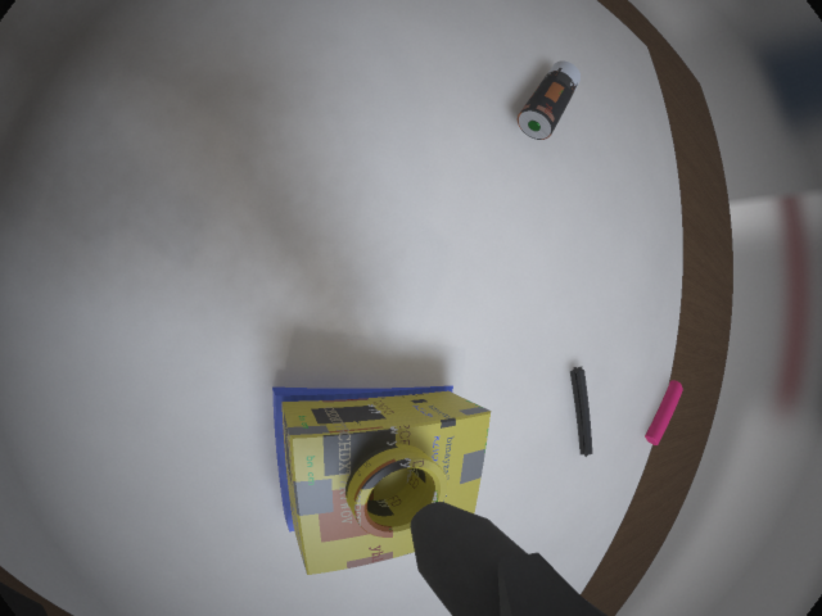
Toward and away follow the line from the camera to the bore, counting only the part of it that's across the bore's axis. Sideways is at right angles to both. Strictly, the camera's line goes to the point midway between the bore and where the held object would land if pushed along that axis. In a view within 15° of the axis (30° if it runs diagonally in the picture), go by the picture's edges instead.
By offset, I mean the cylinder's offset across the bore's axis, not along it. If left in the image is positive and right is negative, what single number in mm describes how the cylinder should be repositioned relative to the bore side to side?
+2.5 mm

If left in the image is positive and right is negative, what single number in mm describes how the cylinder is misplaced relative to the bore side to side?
-2.5 mm

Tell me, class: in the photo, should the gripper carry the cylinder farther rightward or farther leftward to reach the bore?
It should carry it farther leftward.

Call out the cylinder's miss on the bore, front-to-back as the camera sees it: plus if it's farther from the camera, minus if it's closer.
-4.3 mm

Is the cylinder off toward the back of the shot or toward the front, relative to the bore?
Toward the front

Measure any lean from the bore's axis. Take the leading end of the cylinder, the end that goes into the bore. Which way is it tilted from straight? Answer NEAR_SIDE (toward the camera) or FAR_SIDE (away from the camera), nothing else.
NEAR_SIDE

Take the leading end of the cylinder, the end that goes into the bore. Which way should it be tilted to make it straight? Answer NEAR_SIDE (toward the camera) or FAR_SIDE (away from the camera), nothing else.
FAR_SIDE
